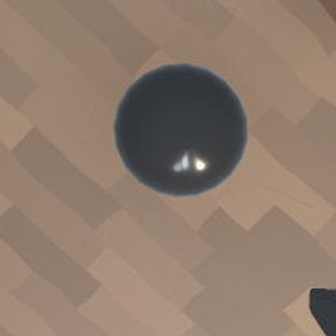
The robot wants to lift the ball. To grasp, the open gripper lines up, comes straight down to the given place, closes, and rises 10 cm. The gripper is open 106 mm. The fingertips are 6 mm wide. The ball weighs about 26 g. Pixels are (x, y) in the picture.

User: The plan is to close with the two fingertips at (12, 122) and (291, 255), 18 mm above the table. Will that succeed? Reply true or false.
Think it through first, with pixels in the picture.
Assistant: Way in: clear.
The fingers overlap it by 12 mm from their tips.
They only catch its edge, so the first finger pushes it aside.
Answer: false
